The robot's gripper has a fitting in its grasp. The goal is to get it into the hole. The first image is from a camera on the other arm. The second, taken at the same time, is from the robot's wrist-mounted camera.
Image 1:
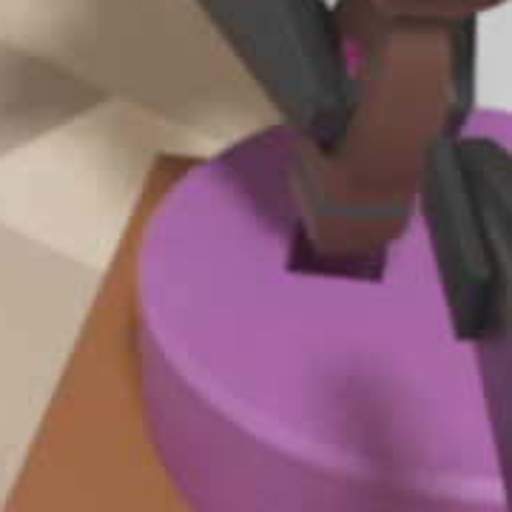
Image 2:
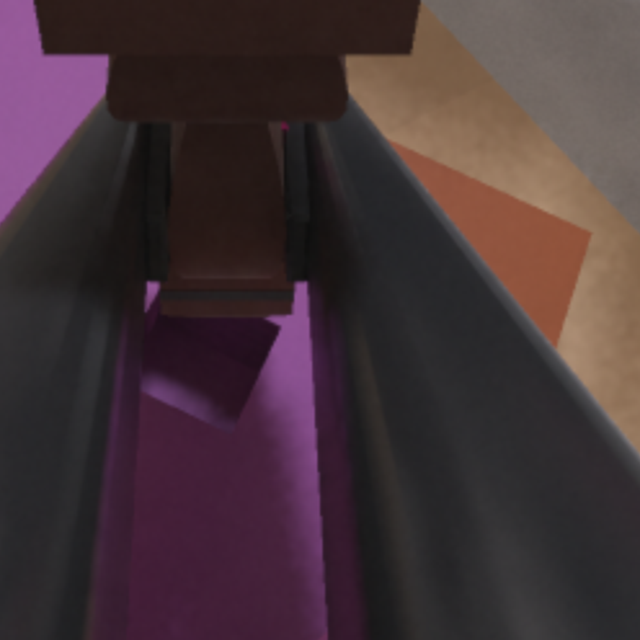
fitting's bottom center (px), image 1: (336, 237)
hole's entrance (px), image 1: (338, 249)
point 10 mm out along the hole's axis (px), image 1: (341, 193)
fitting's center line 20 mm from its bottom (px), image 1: (368, 121)
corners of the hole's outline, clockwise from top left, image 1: (297, 216), (390, 227), (382, 283), (283, 271)
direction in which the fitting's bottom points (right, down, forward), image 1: [-0.14, 0.82, 0.55]
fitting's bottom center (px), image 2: (227, 285)
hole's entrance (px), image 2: (198, 350)
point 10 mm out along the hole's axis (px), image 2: (212, 311)
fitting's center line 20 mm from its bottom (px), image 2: (227, 182)
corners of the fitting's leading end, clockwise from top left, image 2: (192, 255), (262, 255), (263, 317), (190, 317)
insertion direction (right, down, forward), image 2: [-0.16, 0.56, 0.81]
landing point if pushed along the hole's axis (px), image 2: (218, 310)
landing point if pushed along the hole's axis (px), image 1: (334, 271)
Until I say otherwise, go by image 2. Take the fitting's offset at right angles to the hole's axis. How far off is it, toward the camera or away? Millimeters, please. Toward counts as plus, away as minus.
-6 mm
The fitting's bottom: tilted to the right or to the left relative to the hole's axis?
right
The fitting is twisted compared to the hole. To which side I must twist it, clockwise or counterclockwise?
Clockwise
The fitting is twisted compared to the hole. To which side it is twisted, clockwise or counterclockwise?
Counterclockwise
